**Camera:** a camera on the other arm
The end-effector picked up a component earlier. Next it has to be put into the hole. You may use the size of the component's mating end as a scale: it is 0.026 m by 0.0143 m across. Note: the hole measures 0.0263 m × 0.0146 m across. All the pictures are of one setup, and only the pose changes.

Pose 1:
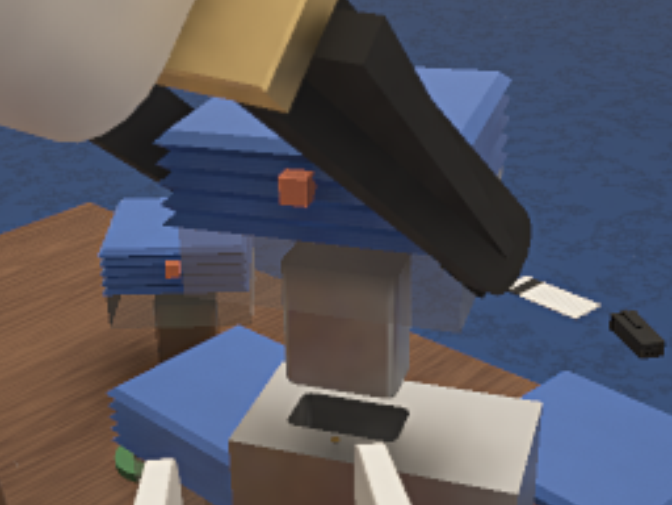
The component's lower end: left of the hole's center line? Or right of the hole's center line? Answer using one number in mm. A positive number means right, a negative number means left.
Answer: 0.0
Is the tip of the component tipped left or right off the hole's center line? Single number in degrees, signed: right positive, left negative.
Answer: 0
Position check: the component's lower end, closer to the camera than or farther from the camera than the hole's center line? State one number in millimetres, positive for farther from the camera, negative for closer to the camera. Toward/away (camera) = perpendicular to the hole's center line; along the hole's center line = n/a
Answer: -0.1
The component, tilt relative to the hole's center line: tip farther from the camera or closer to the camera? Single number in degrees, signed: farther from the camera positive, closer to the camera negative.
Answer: 0
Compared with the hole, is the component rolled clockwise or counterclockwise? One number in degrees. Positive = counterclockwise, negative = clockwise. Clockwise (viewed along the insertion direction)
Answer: 0
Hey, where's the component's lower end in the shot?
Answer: [347, 376]

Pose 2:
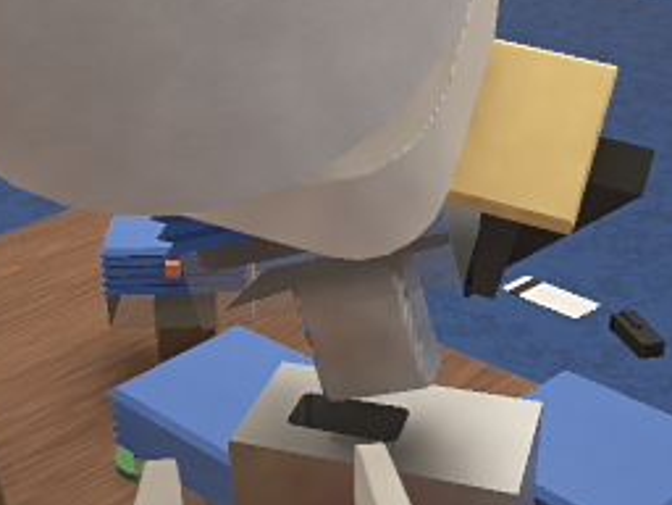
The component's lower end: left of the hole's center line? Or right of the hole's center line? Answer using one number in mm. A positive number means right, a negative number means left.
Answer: 8.2
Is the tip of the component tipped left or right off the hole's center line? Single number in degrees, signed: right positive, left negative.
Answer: 15
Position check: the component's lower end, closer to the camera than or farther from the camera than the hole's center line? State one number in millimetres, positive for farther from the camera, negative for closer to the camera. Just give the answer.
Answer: 1.8
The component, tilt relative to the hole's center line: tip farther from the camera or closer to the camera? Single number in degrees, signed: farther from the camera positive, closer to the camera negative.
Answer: -11
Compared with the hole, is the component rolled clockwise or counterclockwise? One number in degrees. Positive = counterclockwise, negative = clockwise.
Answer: 2
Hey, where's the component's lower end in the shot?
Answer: [384, 383]

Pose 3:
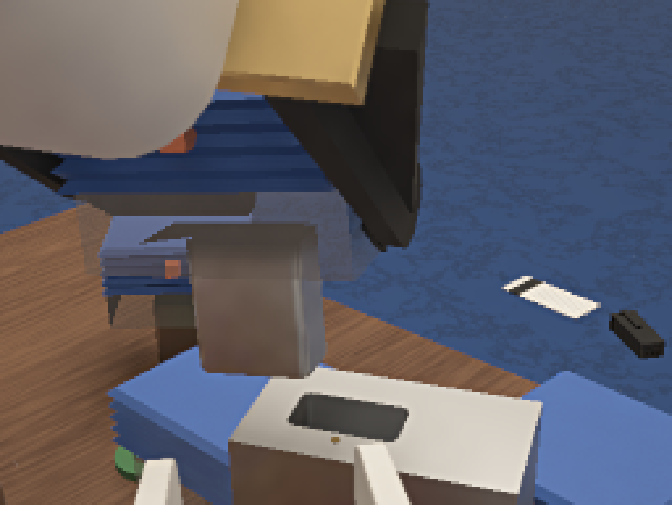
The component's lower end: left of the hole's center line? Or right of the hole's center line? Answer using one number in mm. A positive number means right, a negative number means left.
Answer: -18.7
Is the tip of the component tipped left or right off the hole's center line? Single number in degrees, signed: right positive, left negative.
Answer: 3
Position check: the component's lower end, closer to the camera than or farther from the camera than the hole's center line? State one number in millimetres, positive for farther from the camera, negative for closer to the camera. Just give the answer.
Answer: -4.0
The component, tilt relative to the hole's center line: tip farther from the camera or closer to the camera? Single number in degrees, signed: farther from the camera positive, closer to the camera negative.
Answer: -9
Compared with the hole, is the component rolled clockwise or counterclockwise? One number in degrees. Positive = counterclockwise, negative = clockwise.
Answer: 0
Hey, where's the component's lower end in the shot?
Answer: [264, 364]

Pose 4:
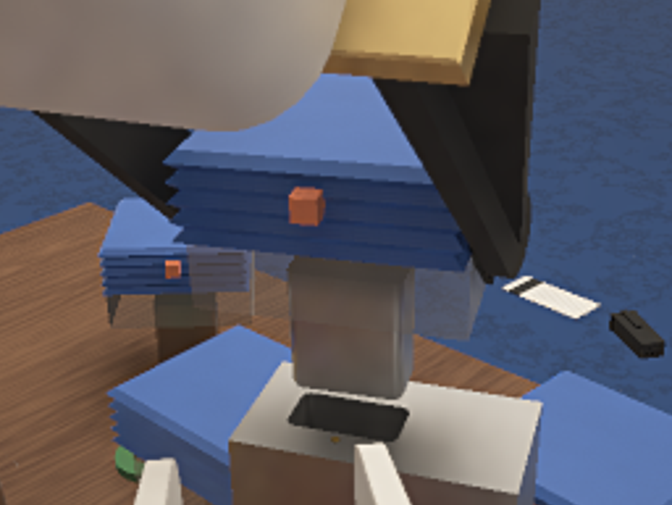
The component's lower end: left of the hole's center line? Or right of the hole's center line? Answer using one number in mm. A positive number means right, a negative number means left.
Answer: 1.3
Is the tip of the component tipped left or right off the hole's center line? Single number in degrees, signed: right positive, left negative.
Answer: 1
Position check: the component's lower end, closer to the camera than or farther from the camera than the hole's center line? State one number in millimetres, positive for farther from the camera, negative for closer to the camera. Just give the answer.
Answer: 3.7
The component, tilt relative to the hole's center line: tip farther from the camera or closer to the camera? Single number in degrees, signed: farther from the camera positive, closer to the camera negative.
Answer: 2
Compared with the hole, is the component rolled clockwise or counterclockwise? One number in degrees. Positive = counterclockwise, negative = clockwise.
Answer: 2
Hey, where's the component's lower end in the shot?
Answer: [353, 377]

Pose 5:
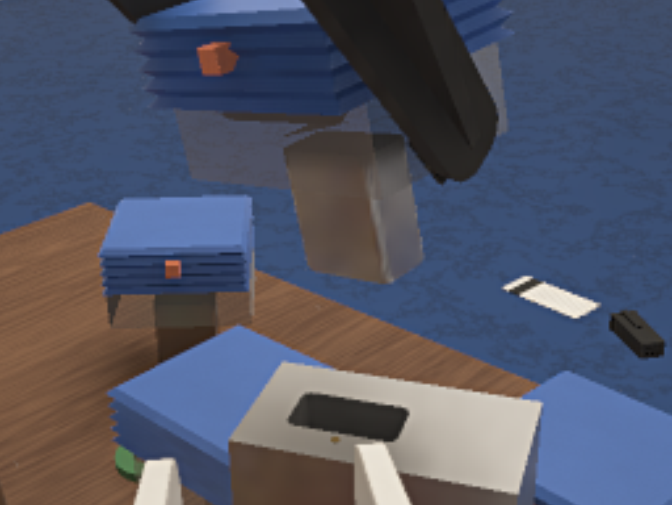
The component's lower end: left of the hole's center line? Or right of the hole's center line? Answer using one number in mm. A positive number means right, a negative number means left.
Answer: 4.1
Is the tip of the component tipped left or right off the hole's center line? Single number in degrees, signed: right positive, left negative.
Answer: 10
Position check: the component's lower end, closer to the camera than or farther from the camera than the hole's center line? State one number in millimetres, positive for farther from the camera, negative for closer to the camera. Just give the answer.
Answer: 14.2
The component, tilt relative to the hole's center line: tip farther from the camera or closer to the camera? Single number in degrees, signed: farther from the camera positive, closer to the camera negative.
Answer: -3
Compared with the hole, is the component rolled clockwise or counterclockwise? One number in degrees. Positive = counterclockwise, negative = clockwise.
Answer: -25
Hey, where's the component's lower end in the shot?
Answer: [365, 265]

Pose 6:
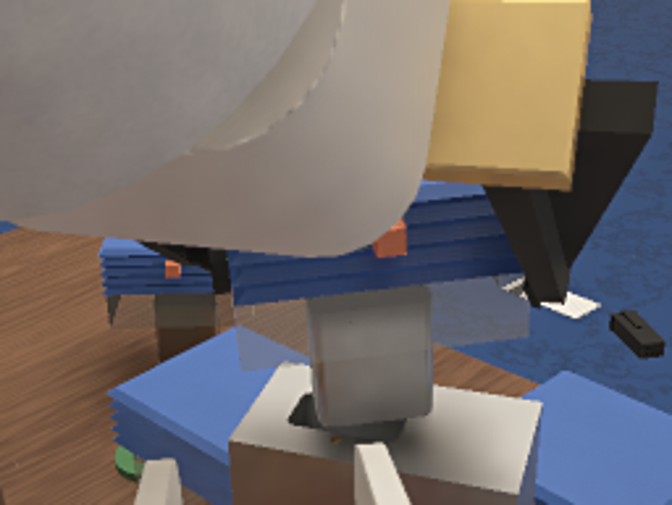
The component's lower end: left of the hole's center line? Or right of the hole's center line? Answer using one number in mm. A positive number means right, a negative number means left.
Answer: 5.4
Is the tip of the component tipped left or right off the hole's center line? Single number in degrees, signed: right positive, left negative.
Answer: 2
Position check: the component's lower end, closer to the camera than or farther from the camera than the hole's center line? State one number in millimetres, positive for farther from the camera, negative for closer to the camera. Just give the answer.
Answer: -1.5
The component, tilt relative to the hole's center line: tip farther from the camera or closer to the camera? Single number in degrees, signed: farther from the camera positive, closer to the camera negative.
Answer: 2
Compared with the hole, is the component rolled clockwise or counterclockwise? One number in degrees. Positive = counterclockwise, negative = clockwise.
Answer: 26
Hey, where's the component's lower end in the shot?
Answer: [372, 404]

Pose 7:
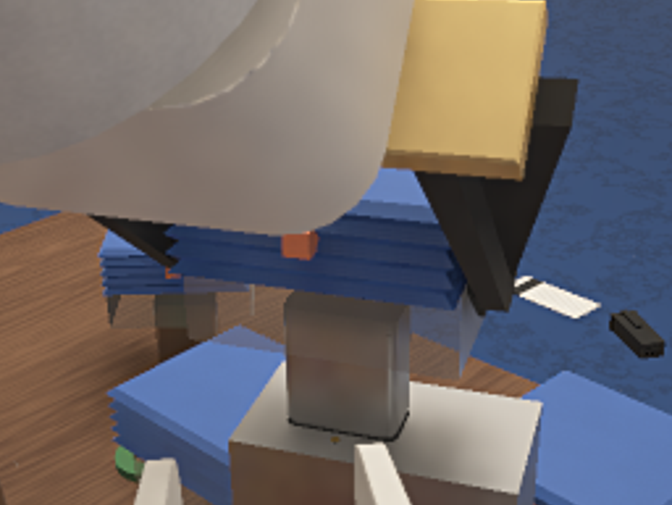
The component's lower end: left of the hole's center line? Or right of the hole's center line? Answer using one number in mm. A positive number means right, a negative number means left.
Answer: 0.0
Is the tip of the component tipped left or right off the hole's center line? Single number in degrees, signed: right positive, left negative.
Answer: 0
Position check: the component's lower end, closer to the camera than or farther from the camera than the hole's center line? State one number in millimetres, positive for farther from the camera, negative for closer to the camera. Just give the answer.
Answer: 0.0
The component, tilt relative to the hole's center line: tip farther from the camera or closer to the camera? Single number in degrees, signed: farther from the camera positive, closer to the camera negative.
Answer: 0
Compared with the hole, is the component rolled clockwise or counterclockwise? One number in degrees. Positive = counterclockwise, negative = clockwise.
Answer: 0
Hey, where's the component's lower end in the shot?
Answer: [348, 414]

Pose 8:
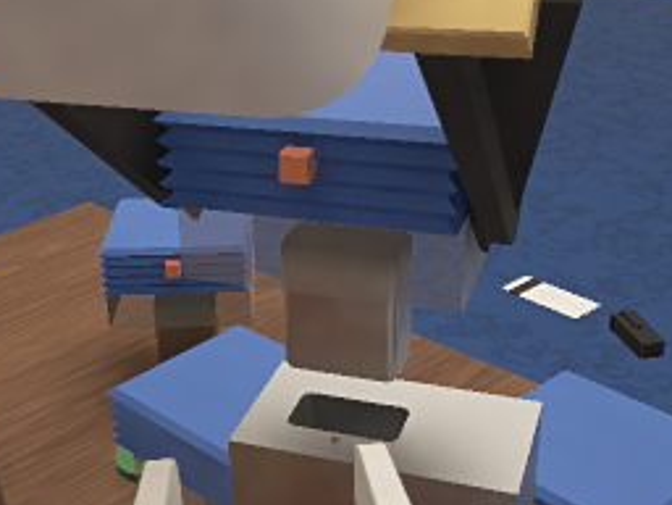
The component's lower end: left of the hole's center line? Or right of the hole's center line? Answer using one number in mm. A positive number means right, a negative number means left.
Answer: 0.0
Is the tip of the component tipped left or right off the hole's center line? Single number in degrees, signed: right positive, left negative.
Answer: 0
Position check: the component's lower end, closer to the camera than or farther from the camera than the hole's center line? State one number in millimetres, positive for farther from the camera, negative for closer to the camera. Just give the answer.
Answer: -0.1
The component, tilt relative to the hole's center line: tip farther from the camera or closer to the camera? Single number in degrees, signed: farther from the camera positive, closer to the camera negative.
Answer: 0
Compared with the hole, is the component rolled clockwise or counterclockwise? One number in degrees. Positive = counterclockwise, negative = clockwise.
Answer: 0
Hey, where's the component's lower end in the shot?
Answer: [347, 360]
